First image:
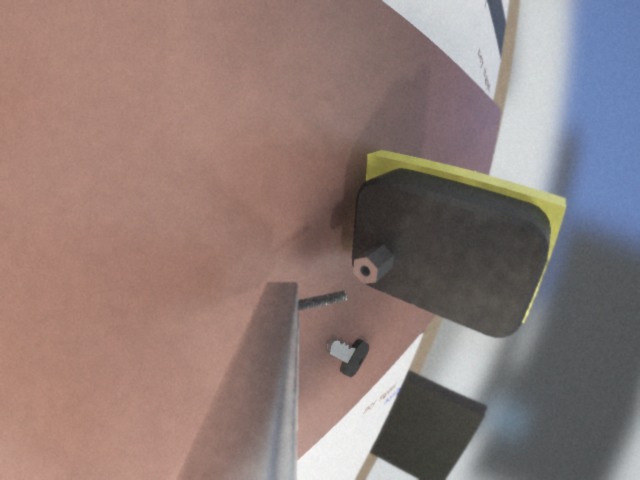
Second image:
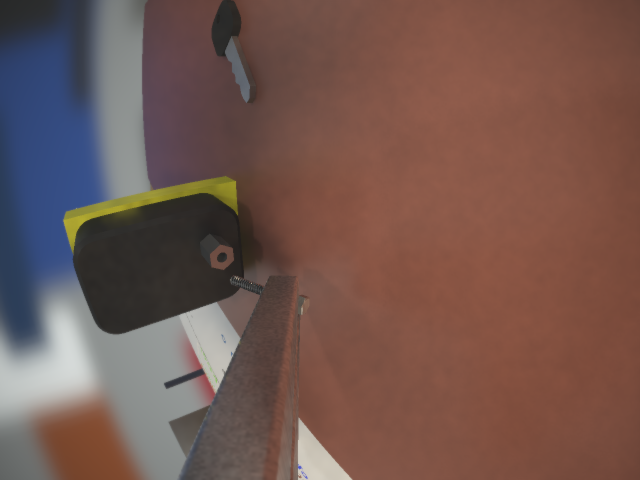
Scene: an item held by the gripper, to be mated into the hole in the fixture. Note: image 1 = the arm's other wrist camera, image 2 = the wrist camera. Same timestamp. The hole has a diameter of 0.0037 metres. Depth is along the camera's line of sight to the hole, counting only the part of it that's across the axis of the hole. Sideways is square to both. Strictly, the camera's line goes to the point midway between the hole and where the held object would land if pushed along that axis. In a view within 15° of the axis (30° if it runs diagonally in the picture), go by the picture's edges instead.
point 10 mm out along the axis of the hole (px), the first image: (346, 285)
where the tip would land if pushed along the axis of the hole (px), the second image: (215, 259)
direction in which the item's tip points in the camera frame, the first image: [0.91, -0.13, 0.39]
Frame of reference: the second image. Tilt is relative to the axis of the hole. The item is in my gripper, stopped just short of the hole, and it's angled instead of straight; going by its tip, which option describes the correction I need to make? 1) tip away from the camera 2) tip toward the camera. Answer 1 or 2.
1
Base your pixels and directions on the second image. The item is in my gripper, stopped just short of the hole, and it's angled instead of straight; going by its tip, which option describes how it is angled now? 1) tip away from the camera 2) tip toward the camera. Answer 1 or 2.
2
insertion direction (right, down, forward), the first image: [0.62, -0.35, 0.70]
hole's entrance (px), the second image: (222, 257)
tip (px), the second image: (233, 279)
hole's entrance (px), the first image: (365, 270)
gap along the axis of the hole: 14.3 mm
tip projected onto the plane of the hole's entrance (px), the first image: (372, 273)
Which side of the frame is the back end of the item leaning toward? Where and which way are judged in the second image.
Right
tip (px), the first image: (344, 295)
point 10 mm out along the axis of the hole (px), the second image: (234, 270)
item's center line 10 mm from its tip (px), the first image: (310, 302)
